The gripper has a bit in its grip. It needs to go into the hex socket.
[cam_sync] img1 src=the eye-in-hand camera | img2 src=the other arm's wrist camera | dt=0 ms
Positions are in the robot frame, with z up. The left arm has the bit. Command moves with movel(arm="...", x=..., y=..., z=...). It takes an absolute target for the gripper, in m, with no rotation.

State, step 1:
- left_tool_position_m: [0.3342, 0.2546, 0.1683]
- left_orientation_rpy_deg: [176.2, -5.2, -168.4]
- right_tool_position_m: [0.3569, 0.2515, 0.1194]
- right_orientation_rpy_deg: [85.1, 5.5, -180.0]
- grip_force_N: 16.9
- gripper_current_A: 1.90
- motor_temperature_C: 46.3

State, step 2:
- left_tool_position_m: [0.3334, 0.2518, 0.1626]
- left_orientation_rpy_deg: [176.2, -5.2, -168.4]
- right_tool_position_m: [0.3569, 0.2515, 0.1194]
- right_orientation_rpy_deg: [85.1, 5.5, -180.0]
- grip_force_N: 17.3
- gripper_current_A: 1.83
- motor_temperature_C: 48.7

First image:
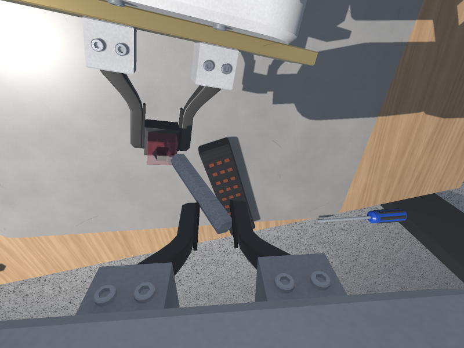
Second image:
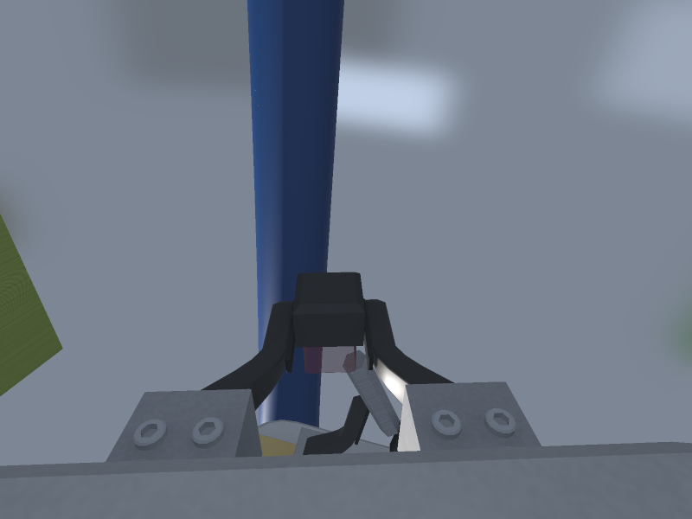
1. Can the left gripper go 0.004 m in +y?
movel(arm="left", x=0.3334, y=0.2558, z=0.1626)
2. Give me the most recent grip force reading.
17.3 N
